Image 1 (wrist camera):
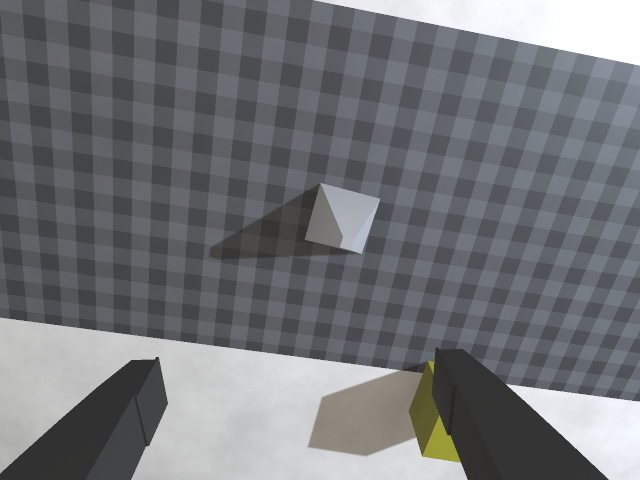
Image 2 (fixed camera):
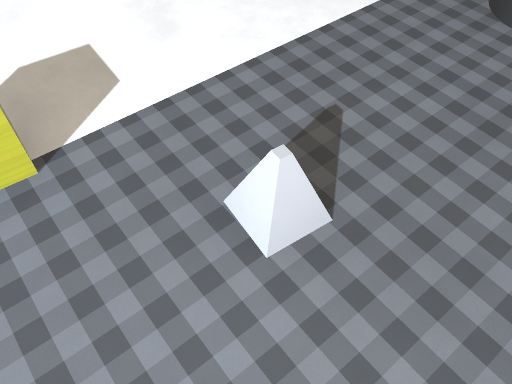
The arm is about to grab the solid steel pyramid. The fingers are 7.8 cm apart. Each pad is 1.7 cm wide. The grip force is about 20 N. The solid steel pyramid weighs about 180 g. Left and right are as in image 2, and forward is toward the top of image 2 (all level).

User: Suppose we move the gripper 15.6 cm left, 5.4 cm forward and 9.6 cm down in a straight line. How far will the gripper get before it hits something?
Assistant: All the way
